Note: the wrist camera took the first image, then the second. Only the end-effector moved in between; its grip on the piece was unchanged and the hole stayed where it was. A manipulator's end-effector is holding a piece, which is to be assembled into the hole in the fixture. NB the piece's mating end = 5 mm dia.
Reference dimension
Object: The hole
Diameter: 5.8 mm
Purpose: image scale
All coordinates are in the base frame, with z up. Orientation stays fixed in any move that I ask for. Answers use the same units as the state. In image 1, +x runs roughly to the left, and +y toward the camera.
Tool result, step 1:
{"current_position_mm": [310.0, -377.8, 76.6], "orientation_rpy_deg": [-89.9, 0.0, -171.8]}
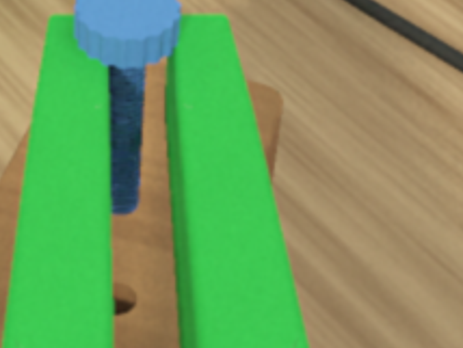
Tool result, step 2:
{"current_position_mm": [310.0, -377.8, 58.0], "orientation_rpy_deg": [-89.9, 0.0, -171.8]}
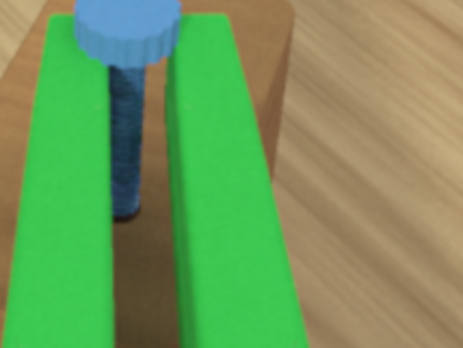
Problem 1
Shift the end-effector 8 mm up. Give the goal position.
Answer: [310.0, -377.8, 66.0]
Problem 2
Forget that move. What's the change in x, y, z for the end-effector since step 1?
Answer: [0.0, 0.0, -18.6]
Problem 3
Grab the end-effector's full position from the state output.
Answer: [310.0, -377.8, 58.0]
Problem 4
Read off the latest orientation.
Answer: [-89.9, 0.0, -171.8]
